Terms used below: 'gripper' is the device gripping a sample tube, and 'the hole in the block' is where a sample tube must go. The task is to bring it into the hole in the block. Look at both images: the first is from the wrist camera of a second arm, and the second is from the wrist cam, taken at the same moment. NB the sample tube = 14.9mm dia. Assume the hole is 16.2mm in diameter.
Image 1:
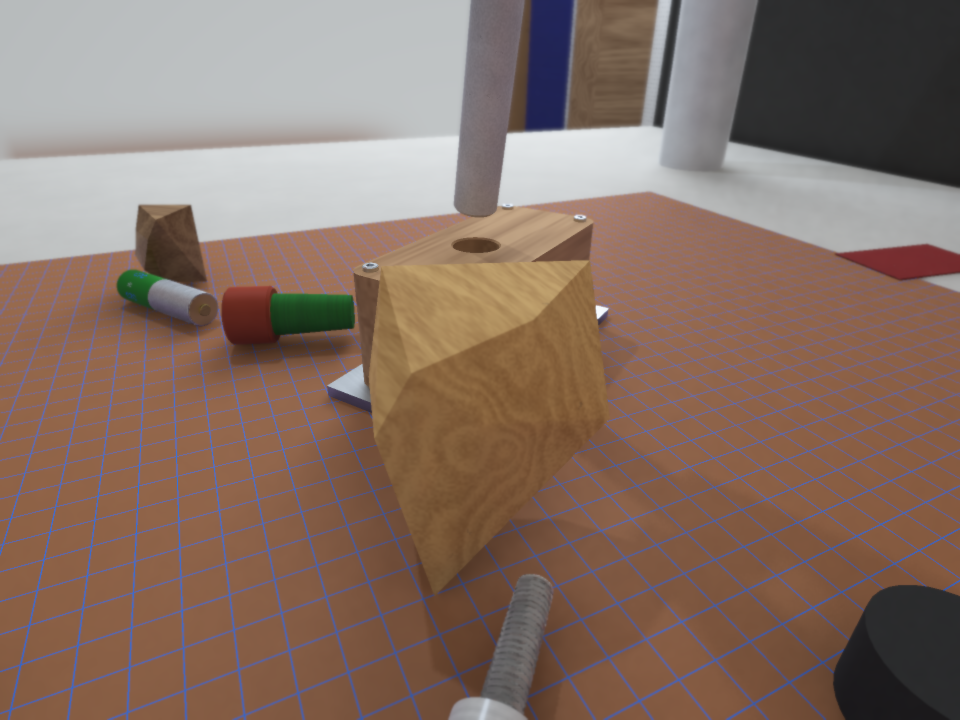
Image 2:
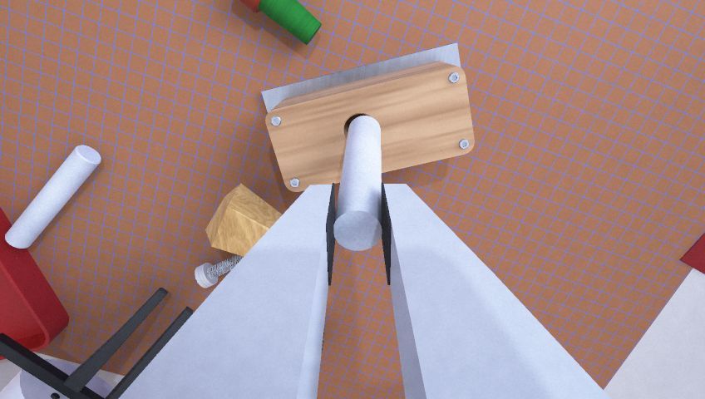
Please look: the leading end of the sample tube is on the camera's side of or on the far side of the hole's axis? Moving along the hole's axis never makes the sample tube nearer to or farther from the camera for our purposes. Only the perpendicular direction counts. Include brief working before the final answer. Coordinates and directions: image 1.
Tip at (475, 208), hole at (476, 244)
Gap along the axis ≈ 11.6 mm
Pushed straight in, it lands at (474, 241)
Its miss has a component of 2.9 px away from the camera
Scale that way ≈ 0.89 px/mm
Offset = 2.9 / 0.89 = 3.3 mm
So: Far side
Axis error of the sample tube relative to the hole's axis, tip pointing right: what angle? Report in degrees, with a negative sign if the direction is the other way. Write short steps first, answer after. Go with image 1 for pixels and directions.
Tip at (475, 208)
50 mm back along its center line: (492, 45)
If it were straight, that would be at (476, 42)
The difference has a component of 16.0 px right
At about 3.4 px/mm, that's 16.0 / 3.4 = 4.7 mm
Its rear end leans asin(4.7 / 50) = 5° that way, so its tip points left
So: -5
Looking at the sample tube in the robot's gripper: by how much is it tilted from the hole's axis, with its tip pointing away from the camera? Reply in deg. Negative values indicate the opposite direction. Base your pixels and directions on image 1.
9
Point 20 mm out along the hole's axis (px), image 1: (476, 186)
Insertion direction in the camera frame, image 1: [-0.01, 0.87, 0.49]
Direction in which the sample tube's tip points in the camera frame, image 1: [-0.11, 0.78, 0.62]
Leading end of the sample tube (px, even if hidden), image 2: (364, 130)
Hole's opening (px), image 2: (360, 130)
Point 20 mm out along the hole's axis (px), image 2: (360, 139)
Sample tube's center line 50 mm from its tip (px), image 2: (360, 181)
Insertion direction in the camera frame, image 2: [0.01, -0.36, 0.93]
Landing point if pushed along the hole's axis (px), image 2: (364, 125)
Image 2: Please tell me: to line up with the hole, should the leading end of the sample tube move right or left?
Left
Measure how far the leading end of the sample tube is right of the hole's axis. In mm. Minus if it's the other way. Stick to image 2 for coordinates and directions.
1.9
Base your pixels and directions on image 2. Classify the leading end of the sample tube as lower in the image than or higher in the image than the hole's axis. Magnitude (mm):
Higher, 2.6 mm
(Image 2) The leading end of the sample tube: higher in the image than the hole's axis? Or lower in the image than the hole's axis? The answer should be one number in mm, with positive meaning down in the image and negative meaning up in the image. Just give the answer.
-2.6
